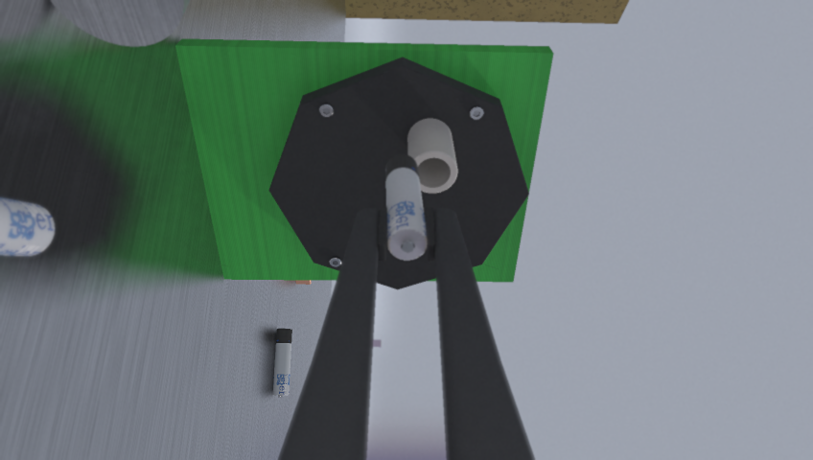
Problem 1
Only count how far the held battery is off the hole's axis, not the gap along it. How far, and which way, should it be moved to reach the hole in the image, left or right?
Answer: 10.4 mm right
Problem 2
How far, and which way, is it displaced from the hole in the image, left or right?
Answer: 10.4 mm left
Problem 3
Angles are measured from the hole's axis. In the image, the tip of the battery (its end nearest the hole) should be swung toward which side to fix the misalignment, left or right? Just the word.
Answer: right
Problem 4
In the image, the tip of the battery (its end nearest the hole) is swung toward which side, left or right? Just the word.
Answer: left
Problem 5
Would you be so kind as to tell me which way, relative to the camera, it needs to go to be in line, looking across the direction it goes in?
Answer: Away from the camera
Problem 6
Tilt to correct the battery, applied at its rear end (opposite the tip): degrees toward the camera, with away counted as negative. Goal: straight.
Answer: -2.6°
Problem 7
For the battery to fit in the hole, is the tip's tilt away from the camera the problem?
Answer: Yes
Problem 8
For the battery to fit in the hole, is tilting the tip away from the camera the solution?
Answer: No
